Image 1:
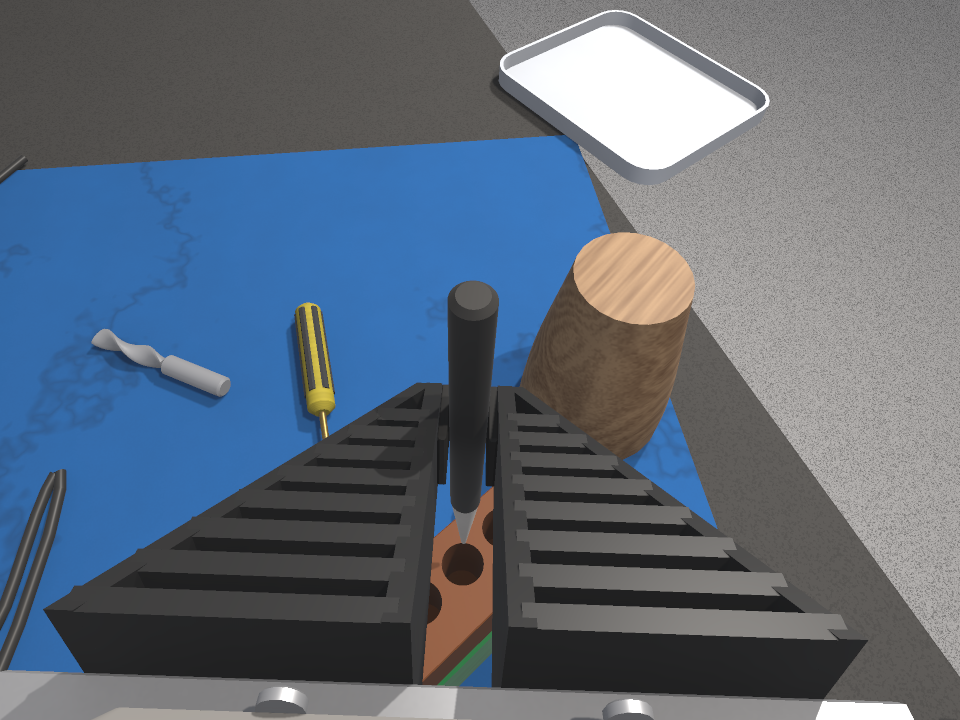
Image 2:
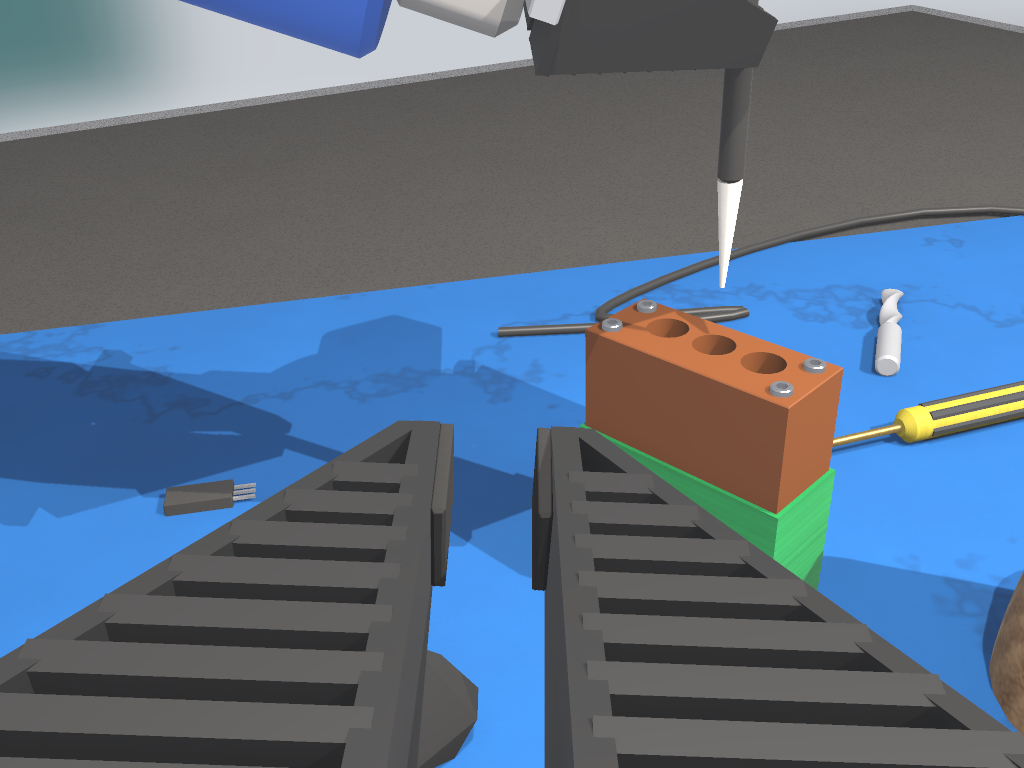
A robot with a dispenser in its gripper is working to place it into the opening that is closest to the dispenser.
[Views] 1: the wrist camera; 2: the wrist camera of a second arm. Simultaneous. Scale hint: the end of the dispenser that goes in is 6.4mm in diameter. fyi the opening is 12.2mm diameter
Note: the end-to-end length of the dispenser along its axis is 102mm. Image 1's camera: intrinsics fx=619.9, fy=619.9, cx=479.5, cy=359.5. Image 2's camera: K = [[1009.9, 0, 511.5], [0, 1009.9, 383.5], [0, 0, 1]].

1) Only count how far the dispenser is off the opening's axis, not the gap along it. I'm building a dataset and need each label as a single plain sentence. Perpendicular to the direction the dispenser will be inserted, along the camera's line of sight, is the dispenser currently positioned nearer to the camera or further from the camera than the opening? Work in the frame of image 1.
It is positioned further from the camera.
